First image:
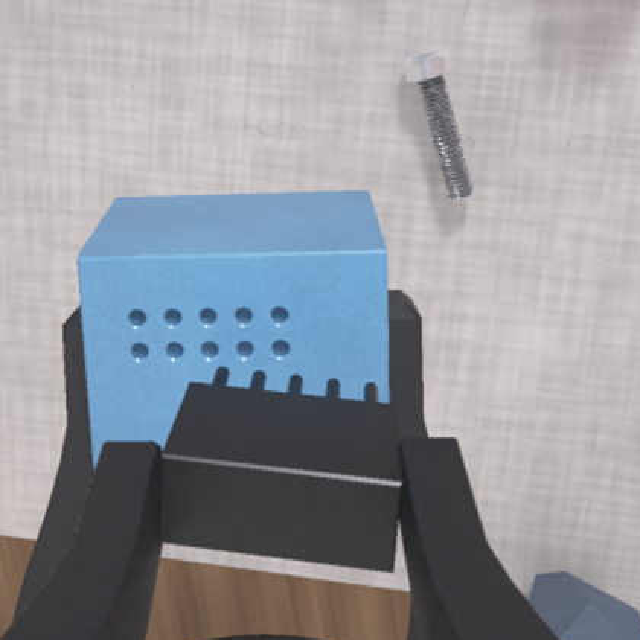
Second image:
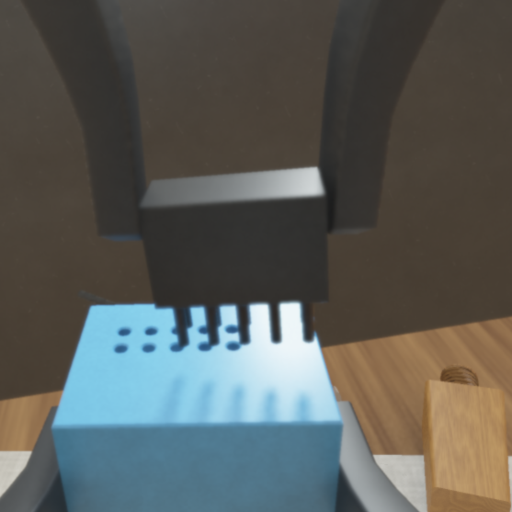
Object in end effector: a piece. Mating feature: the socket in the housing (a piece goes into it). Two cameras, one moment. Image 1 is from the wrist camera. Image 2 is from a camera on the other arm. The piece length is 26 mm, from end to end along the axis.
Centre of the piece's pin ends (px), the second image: [245, 332]
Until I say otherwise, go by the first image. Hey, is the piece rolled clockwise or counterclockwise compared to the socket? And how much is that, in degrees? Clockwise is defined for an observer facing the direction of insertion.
Clockwise, 5°
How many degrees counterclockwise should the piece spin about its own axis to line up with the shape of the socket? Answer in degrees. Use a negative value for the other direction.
+5
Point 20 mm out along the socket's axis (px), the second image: [171, 241]
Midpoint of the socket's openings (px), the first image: [208, 334]
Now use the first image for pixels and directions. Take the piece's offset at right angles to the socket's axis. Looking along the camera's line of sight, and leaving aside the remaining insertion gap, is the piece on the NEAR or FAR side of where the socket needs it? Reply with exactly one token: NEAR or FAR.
FAR
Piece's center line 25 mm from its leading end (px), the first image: [277, 507]
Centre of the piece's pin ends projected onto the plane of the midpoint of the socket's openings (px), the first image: [294, 377]
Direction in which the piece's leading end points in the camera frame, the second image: [0.13, 0.90, 0.42]
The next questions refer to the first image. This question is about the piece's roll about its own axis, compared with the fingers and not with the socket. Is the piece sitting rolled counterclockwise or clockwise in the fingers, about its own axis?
Clockwise
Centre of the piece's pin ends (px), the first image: [295, 397]
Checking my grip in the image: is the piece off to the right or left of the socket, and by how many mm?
Right, 13 mm
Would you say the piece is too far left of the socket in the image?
No
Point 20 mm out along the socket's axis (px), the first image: [194, 403]
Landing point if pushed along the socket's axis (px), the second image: [245, 361]
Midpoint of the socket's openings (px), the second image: [177, 338]
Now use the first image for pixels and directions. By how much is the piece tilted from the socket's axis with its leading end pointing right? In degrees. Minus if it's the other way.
+5
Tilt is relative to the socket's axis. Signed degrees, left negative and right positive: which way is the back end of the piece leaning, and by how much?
-5°
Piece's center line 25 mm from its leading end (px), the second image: [231, 194]
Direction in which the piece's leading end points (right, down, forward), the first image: [0.13, -0.20, 0.97]
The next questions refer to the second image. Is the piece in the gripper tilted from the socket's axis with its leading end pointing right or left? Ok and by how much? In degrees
Right, 5°
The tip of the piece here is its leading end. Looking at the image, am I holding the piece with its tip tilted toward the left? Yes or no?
No
